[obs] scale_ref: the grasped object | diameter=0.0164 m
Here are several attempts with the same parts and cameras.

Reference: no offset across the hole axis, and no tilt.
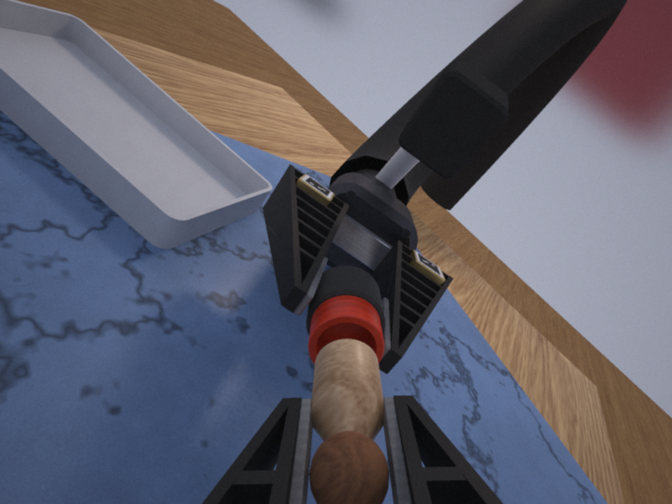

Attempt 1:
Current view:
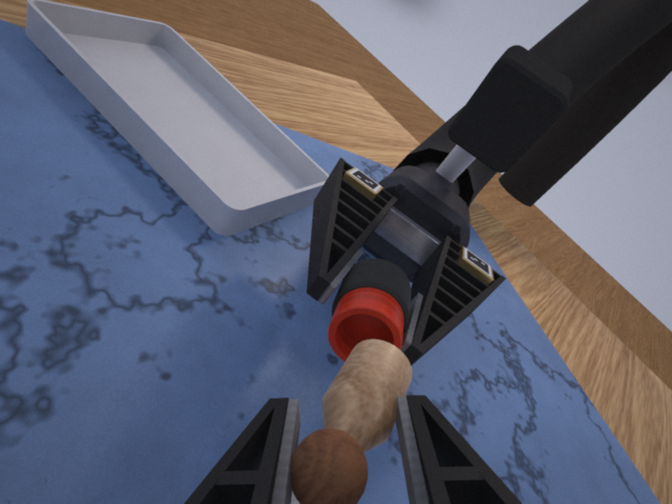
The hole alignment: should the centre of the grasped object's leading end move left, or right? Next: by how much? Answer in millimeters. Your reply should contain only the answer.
Left, 5.8 mm
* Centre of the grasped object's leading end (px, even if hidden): (381, 365)
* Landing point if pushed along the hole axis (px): (384, 342)
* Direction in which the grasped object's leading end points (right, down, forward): [0.39, -0.38, 0.84]
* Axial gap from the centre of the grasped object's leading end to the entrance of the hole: 9.9 mm

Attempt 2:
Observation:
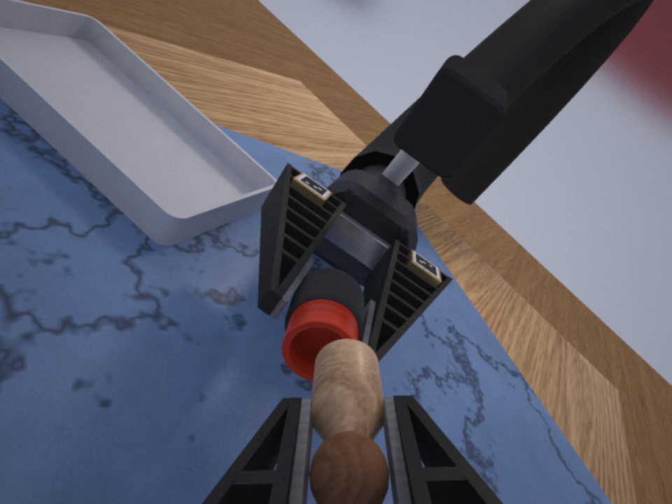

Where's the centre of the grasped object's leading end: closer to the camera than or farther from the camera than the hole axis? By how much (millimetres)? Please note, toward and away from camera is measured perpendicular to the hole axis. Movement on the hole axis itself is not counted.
Closer, 2.4 mm

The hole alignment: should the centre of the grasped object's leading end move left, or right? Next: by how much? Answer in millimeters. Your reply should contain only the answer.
Left, 7.7 mm
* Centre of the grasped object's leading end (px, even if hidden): (346, 364)
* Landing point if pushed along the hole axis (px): (347, 350)
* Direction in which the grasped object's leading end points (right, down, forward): [0.00, -0.38, 0.93]
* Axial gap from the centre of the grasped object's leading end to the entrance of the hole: 6.1 mm

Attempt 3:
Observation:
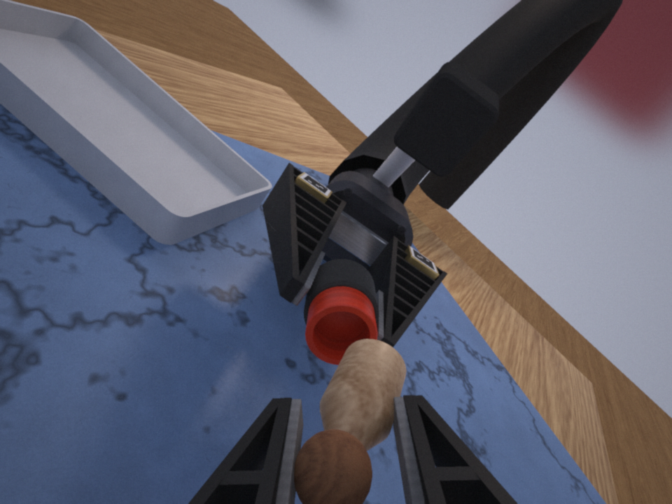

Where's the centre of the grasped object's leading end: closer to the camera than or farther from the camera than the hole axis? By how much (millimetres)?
Closer, 0.3 mm

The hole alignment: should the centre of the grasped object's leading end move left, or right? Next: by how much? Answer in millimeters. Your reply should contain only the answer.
Left, 8.6 mm
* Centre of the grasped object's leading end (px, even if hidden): (374, 364)
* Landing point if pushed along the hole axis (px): (370, 333)
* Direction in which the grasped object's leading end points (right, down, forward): [0.32, -0.39, 0.87]
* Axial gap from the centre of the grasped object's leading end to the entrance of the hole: 14.1 mm

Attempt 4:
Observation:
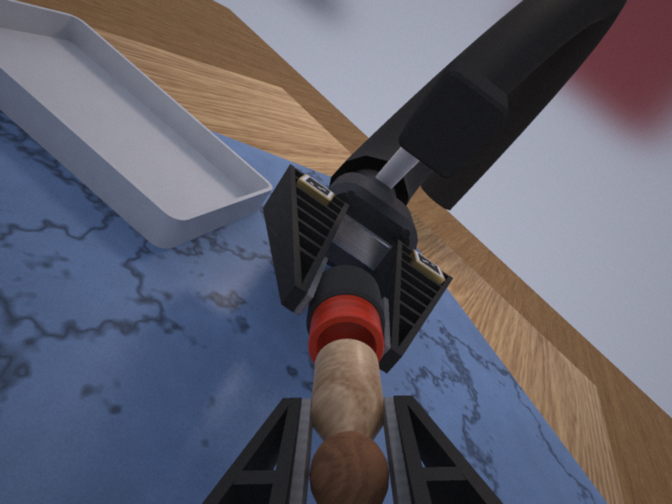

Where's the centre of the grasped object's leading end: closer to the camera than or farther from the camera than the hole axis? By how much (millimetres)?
0.0 mm

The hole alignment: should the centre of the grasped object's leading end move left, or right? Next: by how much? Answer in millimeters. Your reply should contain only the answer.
0.0 mm
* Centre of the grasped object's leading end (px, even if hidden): (346, 364)
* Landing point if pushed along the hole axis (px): (346, 347)
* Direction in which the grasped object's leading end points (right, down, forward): [0.00, -0.38, 0.93]
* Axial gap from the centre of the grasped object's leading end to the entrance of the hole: 7.2 mm

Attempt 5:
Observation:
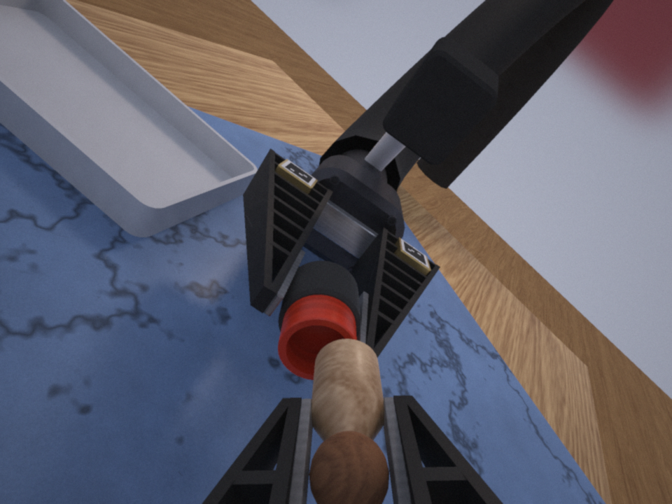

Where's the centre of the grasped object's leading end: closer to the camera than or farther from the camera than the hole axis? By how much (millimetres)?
Farther, 1.4 mm

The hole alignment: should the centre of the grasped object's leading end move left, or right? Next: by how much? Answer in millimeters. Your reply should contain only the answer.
Left, 7.7 mm
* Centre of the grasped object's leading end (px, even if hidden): (346, 364)
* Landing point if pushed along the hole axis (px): (346, 356)
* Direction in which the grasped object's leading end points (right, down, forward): [0.00, -0.38, 0.93]
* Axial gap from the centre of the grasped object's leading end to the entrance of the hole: 3.3 mm
